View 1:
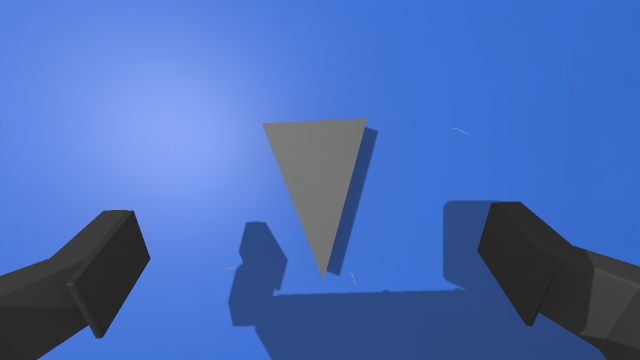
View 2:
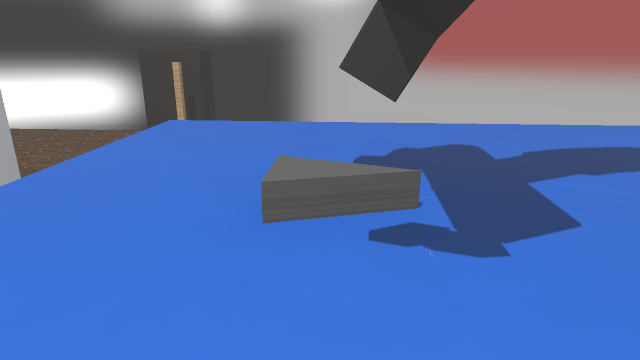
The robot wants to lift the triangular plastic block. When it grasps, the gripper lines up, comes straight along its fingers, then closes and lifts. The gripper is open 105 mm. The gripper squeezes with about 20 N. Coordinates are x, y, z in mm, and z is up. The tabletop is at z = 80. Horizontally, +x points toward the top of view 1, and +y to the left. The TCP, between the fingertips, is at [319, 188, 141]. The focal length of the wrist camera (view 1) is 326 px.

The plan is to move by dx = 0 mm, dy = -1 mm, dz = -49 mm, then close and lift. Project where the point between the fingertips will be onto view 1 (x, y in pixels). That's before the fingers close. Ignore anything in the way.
[317, 215]

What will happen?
It's held firmly, and lifts cleanly.
